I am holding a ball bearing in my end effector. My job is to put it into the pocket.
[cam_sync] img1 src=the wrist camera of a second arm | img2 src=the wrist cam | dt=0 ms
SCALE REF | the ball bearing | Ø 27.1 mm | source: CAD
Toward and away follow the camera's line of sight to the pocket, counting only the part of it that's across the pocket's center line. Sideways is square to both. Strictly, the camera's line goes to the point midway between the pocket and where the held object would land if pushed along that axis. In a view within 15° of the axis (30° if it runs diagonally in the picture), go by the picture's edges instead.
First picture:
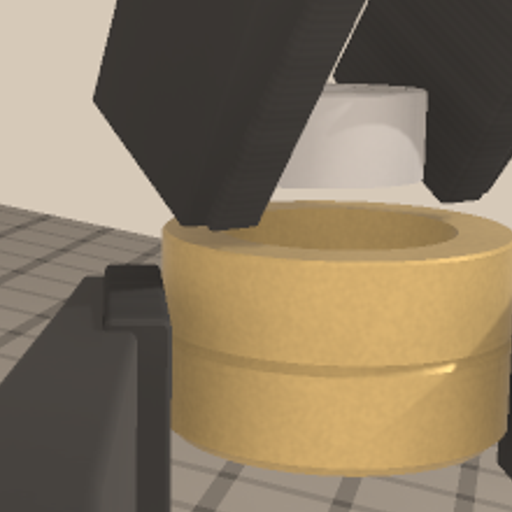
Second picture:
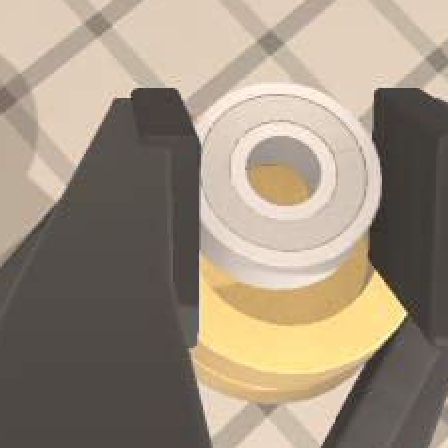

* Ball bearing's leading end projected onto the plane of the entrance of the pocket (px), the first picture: [304, 226]
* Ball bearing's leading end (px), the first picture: [306, 175]
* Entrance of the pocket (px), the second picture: [284, 230]
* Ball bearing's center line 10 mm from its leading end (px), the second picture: [282, 171]
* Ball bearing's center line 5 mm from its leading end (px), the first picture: [307, 132]
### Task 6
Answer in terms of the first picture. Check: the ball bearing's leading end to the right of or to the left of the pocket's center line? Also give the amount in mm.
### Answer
Left, 4 mm
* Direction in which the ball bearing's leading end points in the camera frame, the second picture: [0.00, 0.44, 0.90]
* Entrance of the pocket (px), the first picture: [337, 227]
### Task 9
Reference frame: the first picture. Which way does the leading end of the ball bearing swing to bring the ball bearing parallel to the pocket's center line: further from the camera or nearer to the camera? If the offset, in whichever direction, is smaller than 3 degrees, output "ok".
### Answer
ok
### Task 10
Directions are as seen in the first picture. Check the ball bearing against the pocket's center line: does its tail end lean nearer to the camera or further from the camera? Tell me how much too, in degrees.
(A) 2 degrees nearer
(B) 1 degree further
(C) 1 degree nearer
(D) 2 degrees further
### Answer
D
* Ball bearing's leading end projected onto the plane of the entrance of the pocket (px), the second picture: [266, 211]
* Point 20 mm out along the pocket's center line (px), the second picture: [305, 183]
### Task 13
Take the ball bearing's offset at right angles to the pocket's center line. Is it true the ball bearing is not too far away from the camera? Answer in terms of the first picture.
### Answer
No
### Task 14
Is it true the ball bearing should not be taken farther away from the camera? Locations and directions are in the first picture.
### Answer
Yes
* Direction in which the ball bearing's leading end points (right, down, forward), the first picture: [-0.01, 0.98, 0.18]
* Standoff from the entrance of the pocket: 6 mm
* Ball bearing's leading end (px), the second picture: [271, 197]
